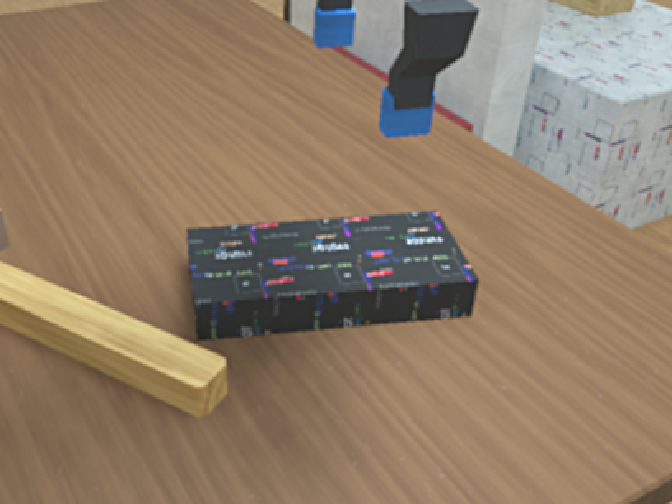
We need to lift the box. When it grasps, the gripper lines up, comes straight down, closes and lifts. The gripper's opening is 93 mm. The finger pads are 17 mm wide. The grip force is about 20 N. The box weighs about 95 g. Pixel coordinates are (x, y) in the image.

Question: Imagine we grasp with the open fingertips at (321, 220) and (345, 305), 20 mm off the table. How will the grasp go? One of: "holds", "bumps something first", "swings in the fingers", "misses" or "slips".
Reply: holds
